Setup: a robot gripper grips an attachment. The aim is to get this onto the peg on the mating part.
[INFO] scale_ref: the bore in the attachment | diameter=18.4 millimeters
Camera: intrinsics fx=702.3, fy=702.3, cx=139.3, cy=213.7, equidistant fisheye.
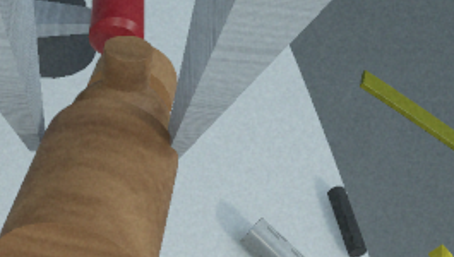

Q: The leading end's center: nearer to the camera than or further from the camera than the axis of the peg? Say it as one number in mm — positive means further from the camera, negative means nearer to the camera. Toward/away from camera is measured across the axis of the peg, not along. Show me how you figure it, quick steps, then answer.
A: Leading end at (135, 77), peg at (116, 42)
Gap along the axis ≈ 13.6 mm
Pushed straight on, it lands at (136, 46)
Its miss has a component of 3.4 px further from the camera
Scale that way ≈ 2.41 px/mm
Offset = 3.4 / 2.41 = 1.4 mm
=> 1.4
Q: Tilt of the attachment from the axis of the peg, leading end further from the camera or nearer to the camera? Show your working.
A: If it were straight, the attachment would be seen about 45° from end-on
It's seen about 34° from end-on
Its rear end leans 45 - 34 = 11° nearer to the camera, so its leading end points further from the camera
=> further
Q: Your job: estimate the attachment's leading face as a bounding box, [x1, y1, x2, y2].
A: [95, 41, 177, 111]
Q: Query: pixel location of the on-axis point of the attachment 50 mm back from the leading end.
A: (98, 189)
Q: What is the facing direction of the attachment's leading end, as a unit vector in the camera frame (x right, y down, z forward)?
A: [0.17, -0.68, 0.71]
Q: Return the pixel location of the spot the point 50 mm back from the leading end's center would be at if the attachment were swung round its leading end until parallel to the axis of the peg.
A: (132, 221)
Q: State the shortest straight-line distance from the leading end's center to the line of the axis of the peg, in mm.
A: 6.4 mm
